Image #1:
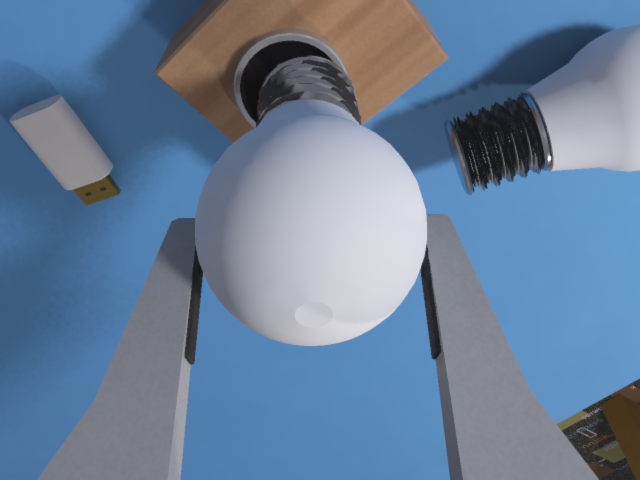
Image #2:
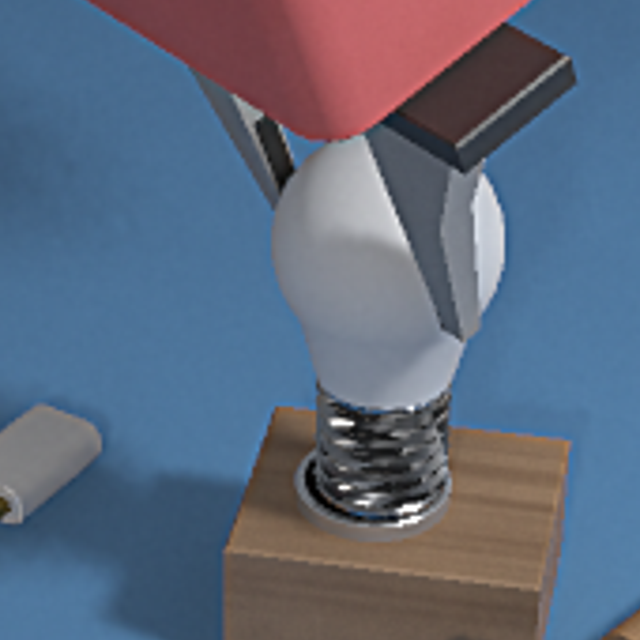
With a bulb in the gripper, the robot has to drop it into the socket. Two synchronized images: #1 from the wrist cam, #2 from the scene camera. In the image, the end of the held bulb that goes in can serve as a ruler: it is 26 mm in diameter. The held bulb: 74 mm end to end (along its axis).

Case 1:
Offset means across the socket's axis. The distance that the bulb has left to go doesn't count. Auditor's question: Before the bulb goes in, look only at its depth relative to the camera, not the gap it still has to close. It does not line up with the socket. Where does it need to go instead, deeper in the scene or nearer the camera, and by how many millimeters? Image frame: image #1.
Nearer the camera, 1.5 mm

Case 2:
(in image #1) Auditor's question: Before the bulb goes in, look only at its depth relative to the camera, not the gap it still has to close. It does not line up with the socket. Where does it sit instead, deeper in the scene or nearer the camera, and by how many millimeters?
Deeper in the scene, 1.5 mm

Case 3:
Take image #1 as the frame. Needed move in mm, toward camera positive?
1.5 mm

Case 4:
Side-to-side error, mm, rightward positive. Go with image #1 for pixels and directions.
4.3 mm
